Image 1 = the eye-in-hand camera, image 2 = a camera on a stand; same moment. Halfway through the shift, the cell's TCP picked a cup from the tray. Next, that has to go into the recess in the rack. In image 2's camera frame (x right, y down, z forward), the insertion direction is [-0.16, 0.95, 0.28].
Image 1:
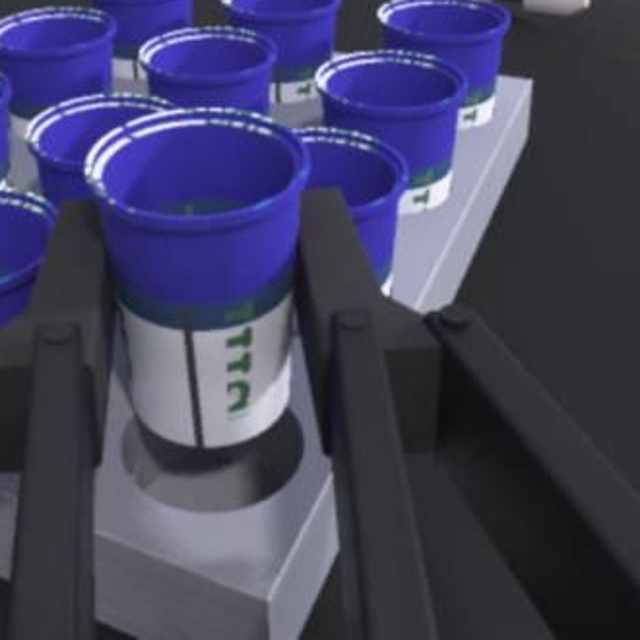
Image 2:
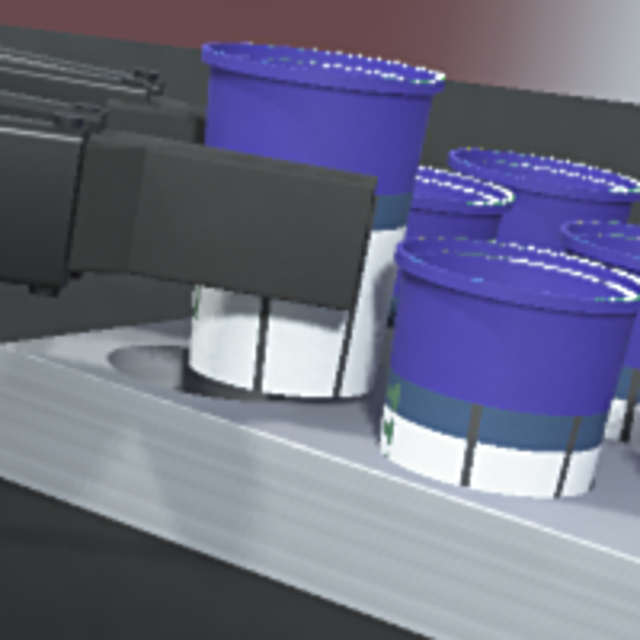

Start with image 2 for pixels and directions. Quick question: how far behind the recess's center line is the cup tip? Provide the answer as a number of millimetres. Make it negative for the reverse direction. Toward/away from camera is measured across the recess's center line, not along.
-1
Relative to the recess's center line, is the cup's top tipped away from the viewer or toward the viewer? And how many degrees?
Away, 1 deg
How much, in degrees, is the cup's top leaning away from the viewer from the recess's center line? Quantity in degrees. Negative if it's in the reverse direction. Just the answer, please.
1
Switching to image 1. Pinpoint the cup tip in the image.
(210, 387)
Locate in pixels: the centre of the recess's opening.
(212, 440)
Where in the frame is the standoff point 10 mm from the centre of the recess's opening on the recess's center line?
(210, 397)
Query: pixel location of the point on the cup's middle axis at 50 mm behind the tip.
(197, 163)
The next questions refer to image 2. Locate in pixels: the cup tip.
(281, 373)
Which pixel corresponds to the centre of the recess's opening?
(208, 372)
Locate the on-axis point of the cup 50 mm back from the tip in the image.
(323, 68)
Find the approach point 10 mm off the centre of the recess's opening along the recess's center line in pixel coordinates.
(217, 313)
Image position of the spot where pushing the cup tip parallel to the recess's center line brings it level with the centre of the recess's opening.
(279, 385)
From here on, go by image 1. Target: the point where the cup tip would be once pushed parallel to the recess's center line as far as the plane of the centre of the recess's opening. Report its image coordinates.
(210, 396)
